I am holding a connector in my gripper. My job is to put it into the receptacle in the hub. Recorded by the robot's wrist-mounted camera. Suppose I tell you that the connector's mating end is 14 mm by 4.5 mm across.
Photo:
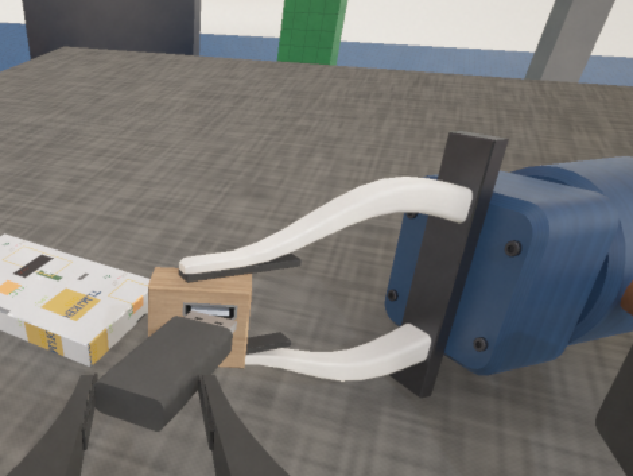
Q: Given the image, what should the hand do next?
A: Swing the connector's back end 20 degrees to the right, pivoting on its tip. Shift the connector 1.5 mm to the left and 0.5 mm toward the viewer. Then slide it straight in.

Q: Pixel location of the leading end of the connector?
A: (213, 322)

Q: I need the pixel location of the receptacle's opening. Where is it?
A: (209, 313)

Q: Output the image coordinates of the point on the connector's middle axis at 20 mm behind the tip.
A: (184, 351)

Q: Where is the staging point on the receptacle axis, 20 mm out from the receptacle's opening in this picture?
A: (205, 346)

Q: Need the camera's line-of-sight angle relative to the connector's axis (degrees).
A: 32

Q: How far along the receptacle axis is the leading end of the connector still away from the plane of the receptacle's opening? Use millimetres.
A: 4.3 mm

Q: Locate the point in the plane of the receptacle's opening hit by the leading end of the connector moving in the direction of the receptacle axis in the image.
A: (214, 316)

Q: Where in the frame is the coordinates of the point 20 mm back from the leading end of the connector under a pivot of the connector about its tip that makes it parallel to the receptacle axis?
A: (209, 356)
